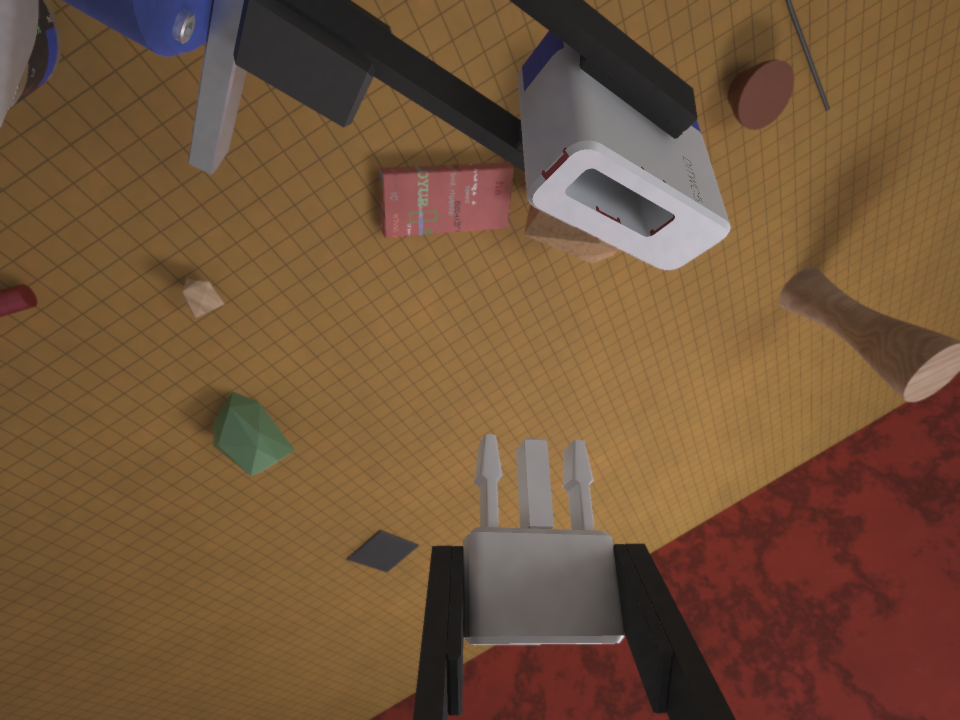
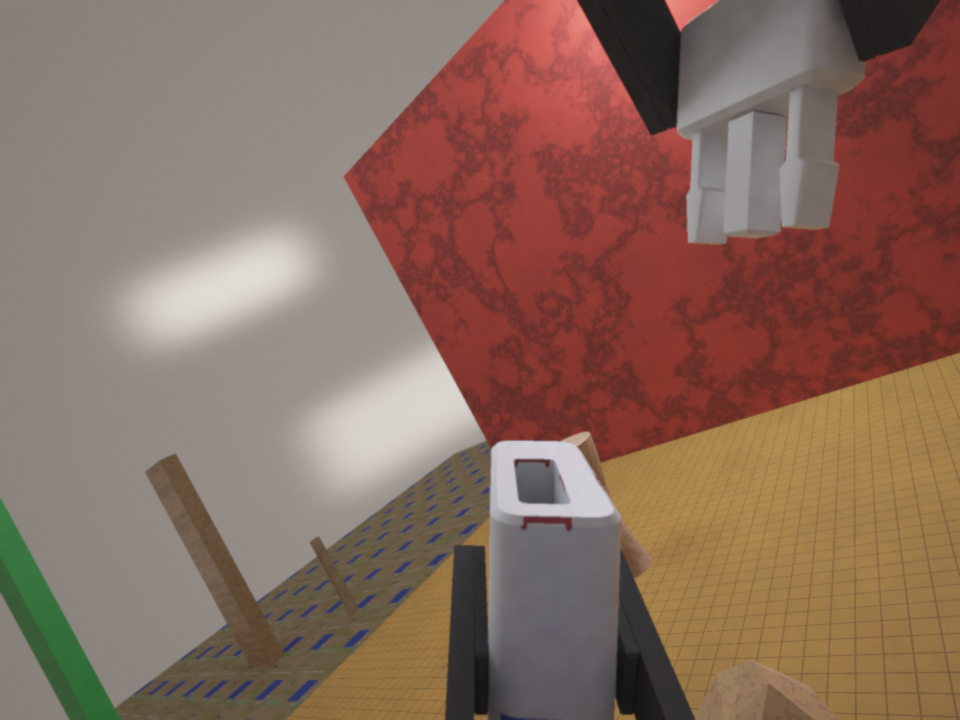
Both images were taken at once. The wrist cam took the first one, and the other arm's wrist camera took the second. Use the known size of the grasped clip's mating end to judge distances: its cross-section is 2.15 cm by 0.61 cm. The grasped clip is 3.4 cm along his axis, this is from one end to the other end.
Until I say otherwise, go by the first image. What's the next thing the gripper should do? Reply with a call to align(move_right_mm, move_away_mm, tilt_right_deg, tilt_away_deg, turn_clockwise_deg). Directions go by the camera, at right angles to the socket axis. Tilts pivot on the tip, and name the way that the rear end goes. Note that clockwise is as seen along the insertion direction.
align(21.5, -20.4, 0, 0, 22)
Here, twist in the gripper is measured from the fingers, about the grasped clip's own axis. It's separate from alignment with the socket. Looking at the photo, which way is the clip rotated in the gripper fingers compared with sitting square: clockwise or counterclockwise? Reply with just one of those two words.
clockwise
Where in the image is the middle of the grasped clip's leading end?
(531,442)
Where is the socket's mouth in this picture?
(621,205)
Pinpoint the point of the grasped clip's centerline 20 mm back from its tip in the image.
(538,553)
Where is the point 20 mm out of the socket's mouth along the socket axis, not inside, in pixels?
(638,295)
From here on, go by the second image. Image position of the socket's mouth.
(538,478)
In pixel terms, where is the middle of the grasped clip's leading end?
(751,235)
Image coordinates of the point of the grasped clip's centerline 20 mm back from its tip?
(759,91)
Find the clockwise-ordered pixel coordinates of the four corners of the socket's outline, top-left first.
(513,458), (554,458), (572,504), (518,503)
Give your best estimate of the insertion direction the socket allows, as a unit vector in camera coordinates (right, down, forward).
[-0.01, 1.00, 0.09]
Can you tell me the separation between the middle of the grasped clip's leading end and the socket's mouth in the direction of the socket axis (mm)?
36
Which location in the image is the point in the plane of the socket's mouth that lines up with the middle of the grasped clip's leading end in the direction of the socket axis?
(737,483)
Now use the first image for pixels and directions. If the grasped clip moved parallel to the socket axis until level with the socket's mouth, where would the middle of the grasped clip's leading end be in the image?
(520,287)
